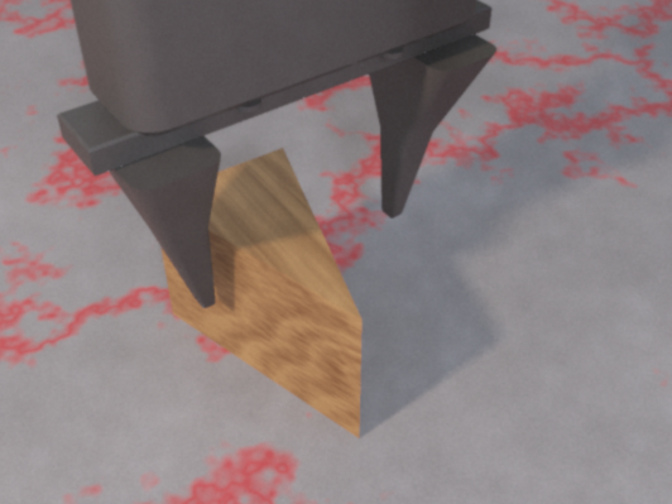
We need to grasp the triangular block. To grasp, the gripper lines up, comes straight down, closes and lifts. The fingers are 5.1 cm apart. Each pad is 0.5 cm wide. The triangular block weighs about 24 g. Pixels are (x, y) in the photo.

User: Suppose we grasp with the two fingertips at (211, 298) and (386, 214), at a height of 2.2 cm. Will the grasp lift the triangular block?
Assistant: Yes.
